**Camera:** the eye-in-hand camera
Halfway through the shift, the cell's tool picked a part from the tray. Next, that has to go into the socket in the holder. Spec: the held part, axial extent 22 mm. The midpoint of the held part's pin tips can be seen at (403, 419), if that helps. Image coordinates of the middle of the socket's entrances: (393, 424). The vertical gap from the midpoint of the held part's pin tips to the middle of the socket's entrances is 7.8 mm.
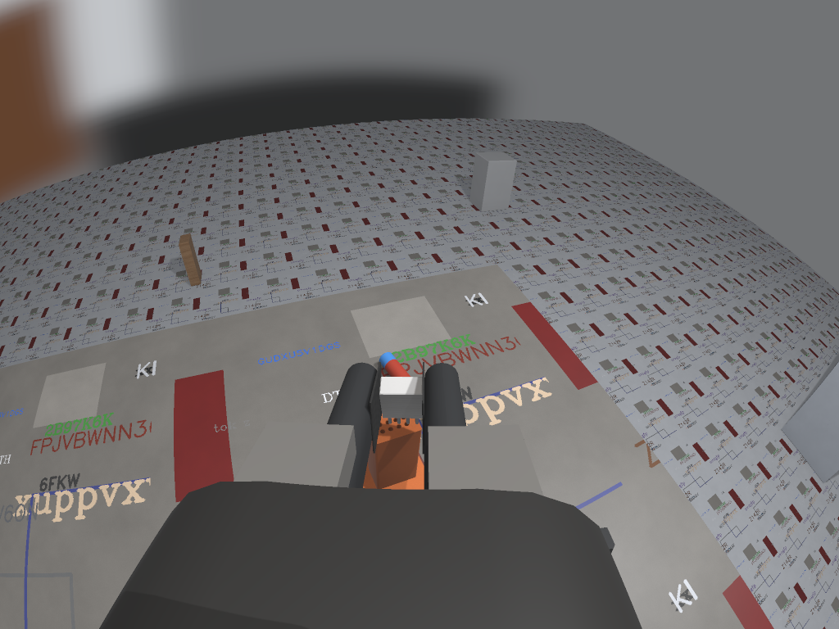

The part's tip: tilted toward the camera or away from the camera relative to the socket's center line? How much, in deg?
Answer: away, 2°
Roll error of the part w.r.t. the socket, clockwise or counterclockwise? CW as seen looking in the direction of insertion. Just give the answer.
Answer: clockwise
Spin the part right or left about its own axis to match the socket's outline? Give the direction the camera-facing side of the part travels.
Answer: right
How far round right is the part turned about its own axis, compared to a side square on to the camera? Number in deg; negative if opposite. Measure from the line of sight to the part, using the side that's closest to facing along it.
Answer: -5
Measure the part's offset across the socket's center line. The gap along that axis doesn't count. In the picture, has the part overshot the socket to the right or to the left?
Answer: It has overshot to the right.
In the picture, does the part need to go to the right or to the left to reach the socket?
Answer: It needs to go to the left.
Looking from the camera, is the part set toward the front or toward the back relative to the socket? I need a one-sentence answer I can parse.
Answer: It is set toward the front.
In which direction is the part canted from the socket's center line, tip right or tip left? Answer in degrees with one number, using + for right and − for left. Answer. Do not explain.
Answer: +4
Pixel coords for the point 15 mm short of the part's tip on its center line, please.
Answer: (402, 396)
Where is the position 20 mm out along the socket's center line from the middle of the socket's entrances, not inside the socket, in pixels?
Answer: (393, 394)
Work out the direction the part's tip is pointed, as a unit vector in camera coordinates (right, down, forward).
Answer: [0.01, 0.74, 0.68]
